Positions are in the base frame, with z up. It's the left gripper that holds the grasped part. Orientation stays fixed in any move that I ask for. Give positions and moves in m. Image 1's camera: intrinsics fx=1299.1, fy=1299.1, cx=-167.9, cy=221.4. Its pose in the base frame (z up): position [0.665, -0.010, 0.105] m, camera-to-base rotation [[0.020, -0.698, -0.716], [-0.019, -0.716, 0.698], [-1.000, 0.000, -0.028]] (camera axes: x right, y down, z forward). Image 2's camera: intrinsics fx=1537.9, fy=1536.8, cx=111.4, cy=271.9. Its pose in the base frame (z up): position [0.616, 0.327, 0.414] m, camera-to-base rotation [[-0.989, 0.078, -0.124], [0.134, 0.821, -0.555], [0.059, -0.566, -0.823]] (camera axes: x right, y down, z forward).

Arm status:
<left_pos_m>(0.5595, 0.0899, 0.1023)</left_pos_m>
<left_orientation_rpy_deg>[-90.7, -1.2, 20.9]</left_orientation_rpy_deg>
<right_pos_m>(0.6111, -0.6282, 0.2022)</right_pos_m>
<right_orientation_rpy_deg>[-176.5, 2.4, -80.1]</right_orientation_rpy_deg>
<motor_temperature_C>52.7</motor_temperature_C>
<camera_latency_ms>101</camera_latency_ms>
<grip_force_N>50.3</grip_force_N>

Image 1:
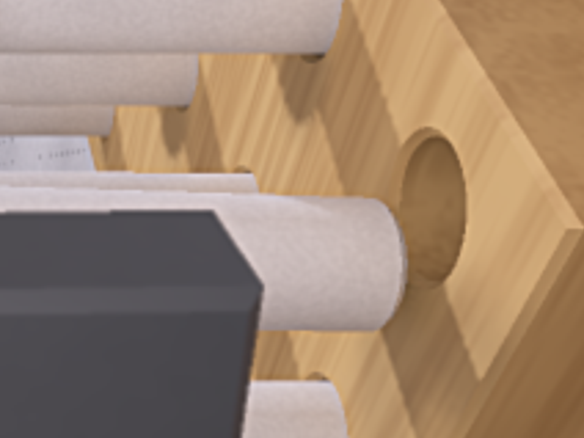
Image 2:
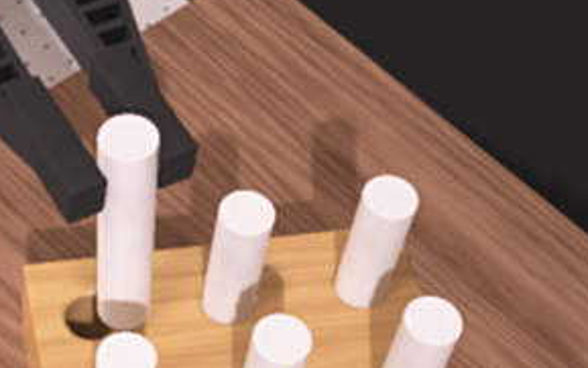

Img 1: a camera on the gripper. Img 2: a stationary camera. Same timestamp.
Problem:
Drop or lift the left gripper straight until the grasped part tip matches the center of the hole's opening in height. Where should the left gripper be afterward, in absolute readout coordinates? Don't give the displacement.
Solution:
(0.5595, 0.0899, 0.1001)
